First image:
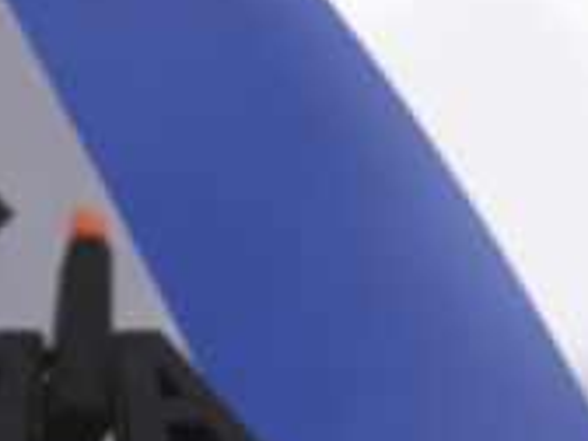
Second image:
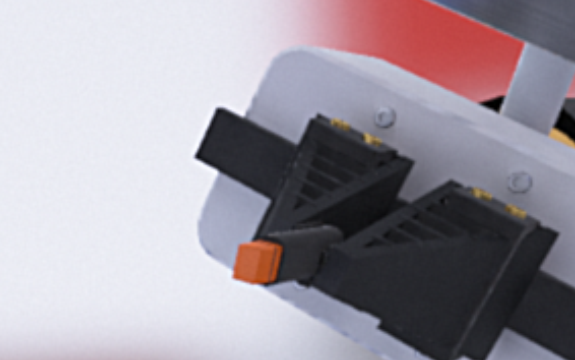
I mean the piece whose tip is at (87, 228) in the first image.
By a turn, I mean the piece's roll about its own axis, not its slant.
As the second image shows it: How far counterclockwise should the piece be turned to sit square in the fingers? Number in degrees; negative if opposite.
-13.8
